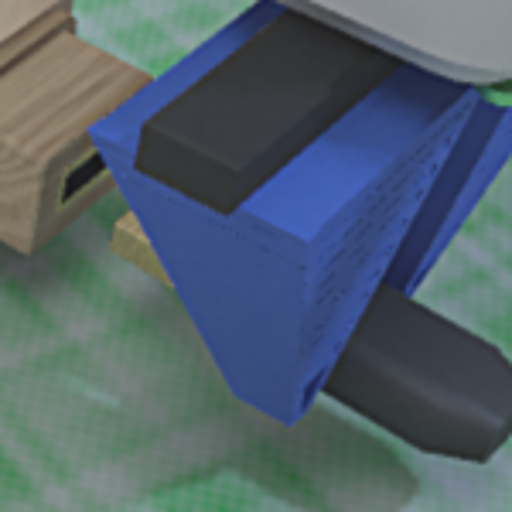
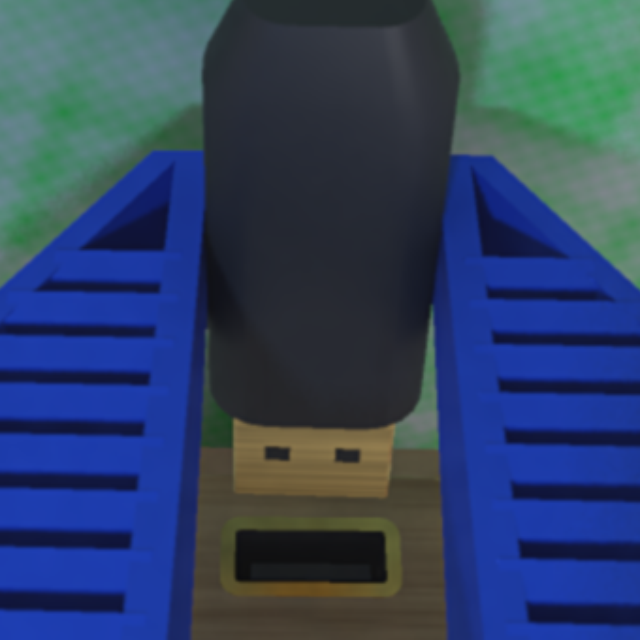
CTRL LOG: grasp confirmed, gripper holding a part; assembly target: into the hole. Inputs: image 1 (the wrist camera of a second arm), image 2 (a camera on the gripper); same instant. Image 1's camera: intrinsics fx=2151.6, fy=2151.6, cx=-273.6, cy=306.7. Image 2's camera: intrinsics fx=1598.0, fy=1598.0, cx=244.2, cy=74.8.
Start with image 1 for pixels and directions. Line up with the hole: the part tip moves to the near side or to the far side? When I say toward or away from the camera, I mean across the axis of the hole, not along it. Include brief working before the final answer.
Image 1: leading end at (139, 213), hole at (92, 166)
Image 2: leading end at (310, 472), hole at (310, 556)
Let g be the gap along the axis, d the offset away from image 1's camera, and s the offset downward in image 1
s ≈ 2.2 mm
In image 1 it looks 7.6 mm out along the axis: 0.93 g + 0.37 d = 7.6
In image 2 it looks -0.3 mm across the axis (right is positive): -0.77 d + 0.64 s = -0.3
Solving: g = 7.3 mm, d = 2.2 mm
Final answer: near side
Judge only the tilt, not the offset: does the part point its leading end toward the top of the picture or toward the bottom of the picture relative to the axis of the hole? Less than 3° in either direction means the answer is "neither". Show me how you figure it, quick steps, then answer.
Leading end at (139, 213)
30 mm back along its center line: (358, 340)
If it were straight, that would be at (360, 335)
The difference has a component of 5.2 px toward the bottom of the picture
At about 8.93 px/mm, that's 5.2 / 8.93 = 0.6 mm
Its tail end leans asin(0.6 / 30) = 1° that way, so its leading end points toward the top of the picture
Final answer: neither
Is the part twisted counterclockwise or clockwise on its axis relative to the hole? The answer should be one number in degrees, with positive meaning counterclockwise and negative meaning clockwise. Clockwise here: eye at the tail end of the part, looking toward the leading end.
-1
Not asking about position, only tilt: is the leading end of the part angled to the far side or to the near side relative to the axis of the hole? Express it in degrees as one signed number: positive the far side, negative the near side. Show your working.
If it were straight, the part would be seen about 70° from end-on
It's seen about 71° from end-on
Its tail end leans 71 - 70 = 1° to the far side, so its leading end points to the near side
Final answer: -1
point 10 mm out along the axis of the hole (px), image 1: (162, 204)
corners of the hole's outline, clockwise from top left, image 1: (65, 175), (124, 128), (118, 158), (60, 205)
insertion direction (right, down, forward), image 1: [-0.74, -0.48, 0.47]
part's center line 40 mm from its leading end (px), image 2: (328, 102)
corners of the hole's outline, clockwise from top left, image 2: (235, 529), (385, 530), (387, 583), (234, 582)
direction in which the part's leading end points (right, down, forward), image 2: [0.00, 0.74, 0.67]
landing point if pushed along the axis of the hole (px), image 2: (308, 522)
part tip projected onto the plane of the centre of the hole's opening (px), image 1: (89, 185)
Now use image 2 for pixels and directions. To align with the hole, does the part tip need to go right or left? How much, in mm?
right, 0.3 mm
